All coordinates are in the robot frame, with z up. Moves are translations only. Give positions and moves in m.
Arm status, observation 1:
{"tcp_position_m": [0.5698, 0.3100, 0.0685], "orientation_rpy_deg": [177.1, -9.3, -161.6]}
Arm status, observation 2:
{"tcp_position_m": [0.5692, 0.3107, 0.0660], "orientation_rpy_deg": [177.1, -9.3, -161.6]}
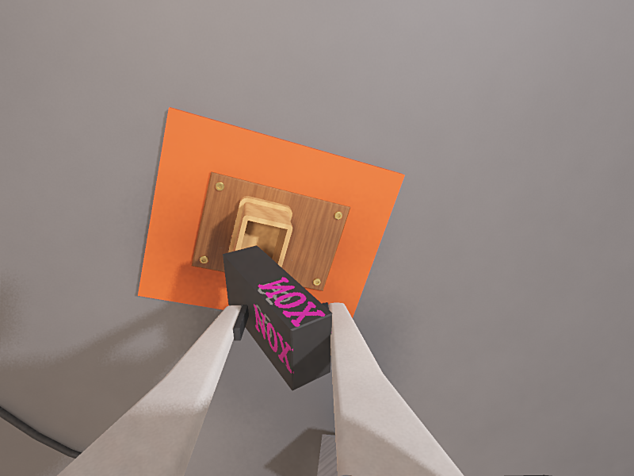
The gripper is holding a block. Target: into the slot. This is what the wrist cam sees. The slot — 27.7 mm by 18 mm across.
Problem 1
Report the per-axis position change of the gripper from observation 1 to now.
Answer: [-0.0006, 0.0007, -0.0025]
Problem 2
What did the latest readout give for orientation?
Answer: [177.1, -9.3, -161.6]
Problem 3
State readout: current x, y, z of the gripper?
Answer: [0.5692, 0.3107, 0.0660]
